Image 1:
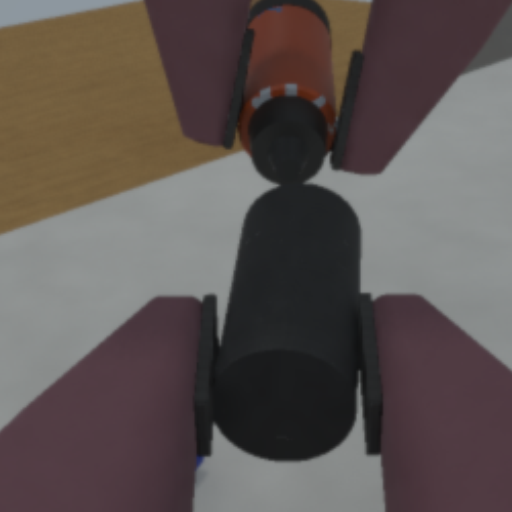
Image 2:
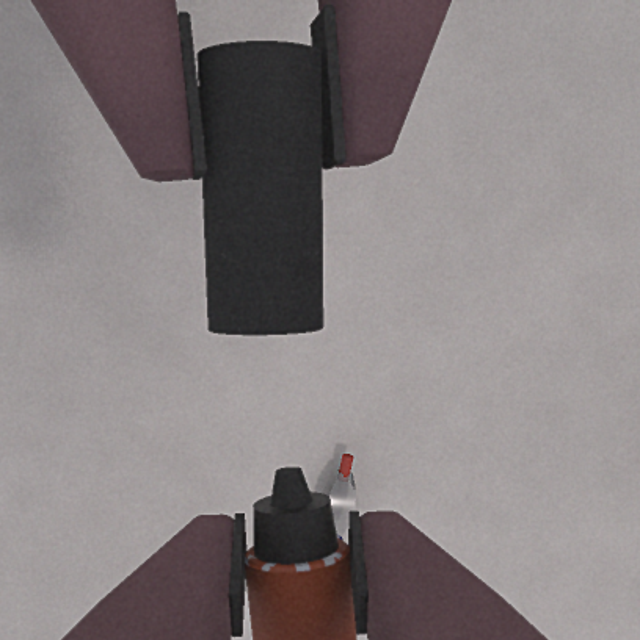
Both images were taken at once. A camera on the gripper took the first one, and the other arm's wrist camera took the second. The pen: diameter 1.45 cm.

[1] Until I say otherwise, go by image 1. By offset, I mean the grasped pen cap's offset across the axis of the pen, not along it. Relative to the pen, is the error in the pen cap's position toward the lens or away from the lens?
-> Toward the lens
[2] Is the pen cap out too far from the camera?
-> No
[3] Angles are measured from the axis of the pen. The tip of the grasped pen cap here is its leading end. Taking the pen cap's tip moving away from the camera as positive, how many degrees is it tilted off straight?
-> 2°
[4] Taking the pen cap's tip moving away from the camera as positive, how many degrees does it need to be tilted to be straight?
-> -2°
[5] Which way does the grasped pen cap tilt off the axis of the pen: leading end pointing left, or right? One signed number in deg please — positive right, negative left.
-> 4
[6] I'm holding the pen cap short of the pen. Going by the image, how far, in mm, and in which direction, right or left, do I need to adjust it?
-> 2.0 mm, left
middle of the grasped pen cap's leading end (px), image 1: x=301, y=233
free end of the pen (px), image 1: x=288, y=170
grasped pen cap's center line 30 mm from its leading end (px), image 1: x=288, y=358
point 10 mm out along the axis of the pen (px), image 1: x=288, y=201
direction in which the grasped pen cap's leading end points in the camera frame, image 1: [0.07, -0.53, 0.85]
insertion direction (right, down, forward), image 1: [-0.01, -0.55, 0.84]
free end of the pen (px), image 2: x=288, y=470
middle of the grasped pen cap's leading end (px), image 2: x=265, y=329
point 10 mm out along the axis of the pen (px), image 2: x=282, y=410
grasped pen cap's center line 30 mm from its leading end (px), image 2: x=261, y=124
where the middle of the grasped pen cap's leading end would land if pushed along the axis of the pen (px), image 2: x=280, y=475
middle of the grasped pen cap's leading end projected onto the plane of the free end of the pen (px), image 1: x=299, y=154
